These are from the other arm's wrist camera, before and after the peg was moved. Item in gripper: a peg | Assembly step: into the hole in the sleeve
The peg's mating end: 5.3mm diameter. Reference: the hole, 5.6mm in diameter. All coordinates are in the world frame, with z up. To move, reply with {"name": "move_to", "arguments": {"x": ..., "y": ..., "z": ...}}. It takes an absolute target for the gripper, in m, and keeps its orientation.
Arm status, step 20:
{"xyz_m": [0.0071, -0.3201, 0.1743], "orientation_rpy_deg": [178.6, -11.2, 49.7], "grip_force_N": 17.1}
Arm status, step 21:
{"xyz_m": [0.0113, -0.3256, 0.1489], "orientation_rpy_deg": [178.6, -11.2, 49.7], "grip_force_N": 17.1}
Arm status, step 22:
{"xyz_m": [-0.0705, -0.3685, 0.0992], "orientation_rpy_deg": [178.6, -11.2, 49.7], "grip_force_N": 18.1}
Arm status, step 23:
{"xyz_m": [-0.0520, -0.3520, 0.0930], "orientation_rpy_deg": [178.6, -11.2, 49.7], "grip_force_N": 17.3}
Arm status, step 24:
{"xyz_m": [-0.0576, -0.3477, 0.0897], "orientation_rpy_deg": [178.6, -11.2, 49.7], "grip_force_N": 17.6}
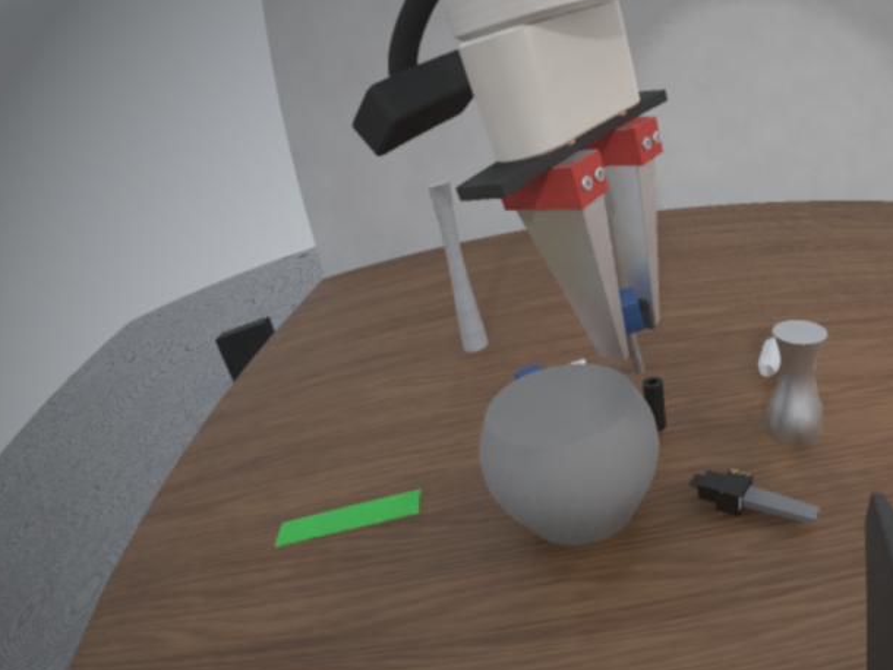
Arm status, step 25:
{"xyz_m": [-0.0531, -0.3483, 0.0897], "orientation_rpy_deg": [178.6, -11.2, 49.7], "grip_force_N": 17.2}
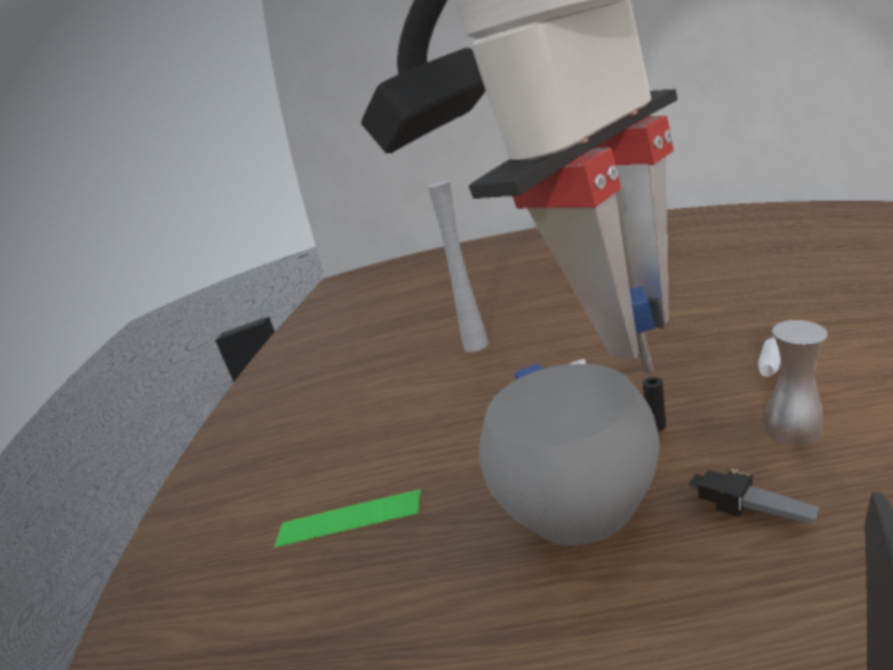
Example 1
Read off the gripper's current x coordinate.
-0.0531 m

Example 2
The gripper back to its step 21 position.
{"name": "move_to", "arguments": {"x": 0.0113, "y": -0.3256, "z": 0.1489}}

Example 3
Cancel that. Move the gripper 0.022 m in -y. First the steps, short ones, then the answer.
Now at [-0.0531, -0.3483, 0.0897]
Move by [0.0000, -0.0220, 0.0000]
x: -0.0531 + 0.0000 = -0.0531
y: -0.3483 - 0.0220 = -0.3703
z: 0.0897 + 0.0000 = 0.0897
So: {"name": "move_to", "arguments": {"x": -0.0531, "y": -0.3703, "z": 0.0897}}
